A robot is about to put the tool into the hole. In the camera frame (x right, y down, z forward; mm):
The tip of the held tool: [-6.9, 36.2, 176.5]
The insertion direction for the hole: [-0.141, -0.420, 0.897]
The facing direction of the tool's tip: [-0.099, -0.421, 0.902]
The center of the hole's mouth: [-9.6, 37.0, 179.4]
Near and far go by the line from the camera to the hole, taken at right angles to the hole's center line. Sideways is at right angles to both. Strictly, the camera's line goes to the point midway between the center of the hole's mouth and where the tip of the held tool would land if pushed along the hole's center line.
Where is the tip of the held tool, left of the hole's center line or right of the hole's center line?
right
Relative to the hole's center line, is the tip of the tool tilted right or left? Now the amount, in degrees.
right, 2.4 degrees
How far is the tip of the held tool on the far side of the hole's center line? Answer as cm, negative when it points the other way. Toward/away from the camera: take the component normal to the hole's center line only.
-0.2
